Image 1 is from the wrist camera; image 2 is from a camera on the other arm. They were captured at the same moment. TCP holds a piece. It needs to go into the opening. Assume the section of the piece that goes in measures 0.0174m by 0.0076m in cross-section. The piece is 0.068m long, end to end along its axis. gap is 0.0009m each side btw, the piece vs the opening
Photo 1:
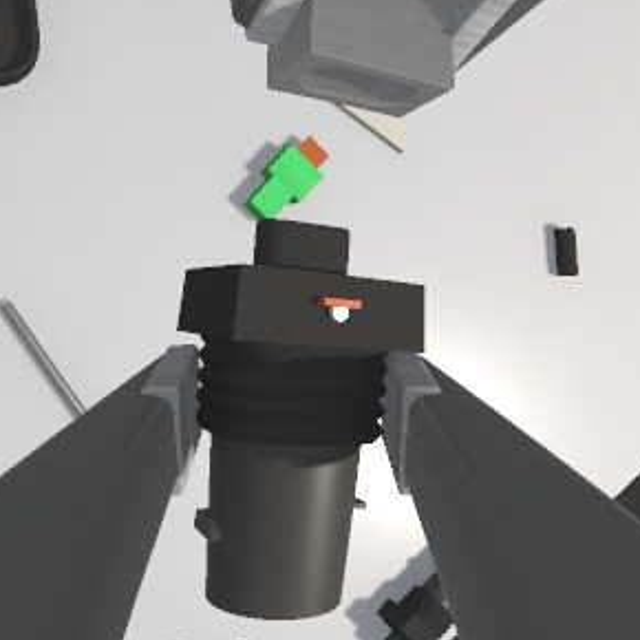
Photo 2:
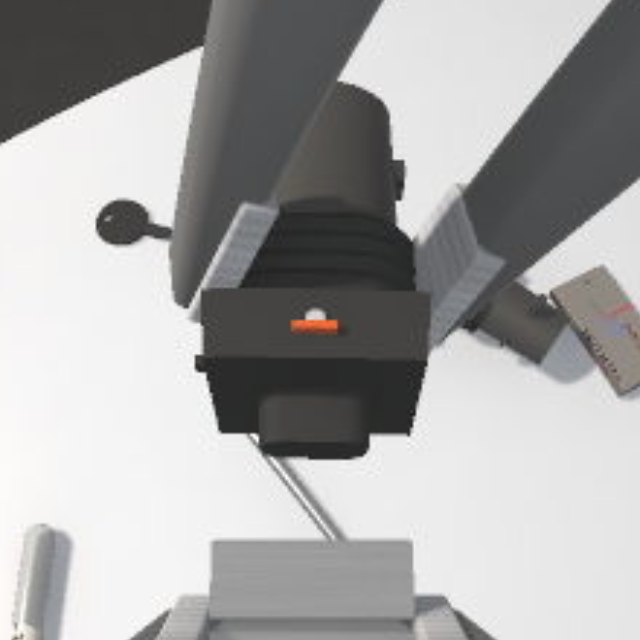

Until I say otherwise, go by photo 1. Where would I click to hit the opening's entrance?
x=360, y=88
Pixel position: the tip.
x=304, y=225
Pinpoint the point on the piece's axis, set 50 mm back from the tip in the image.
x=281, y=506
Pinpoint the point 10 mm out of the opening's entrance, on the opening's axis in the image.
x=361, y=146
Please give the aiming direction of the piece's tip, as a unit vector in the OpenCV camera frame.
[0.08, -0.99, -0.12]
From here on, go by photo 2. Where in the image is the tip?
x=314, y=450
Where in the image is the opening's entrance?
x=313, y=548
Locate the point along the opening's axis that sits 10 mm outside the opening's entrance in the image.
x=313, y=475
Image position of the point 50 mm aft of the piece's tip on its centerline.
x=318, y=191
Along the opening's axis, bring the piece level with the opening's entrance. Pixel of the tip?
x=313, y=568
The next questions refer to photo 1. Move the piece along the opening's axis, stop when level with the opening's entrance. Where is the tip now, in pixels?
x=305, y=126
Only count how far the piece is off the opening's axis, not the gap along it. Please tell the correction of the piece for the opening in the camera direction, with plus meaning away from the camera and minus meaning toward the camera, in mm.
-17.4 mm
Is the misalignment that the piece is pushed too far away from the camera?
Yes
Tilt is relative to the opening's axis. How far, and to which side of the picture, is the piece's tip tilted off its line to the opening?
4° to the right
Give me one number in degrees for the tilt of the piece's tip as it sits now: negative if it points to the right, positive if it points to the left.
-4°
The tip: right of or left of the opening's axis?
Left
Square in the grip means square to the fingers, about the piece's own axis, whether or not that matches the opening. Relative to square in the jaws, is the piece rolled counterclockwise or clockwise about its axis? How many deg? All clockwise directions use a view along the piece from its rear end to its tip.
Clockwise, 25 degrees
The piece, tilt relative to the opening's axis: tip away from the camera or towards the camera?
Towards
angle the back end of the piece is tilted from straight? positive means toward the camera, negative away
-6°
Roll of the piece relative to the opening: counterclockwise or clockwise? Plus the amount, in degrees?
Counterclockwise, 1 degree
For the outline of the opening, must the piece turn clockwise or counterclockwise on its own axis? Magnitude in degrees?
Clockwise, 1 degree
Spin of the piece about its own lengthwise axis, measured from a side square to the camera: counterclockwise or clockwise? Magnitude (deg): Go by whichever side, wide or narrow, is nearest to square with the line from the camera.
Clockwise, 25 degrees
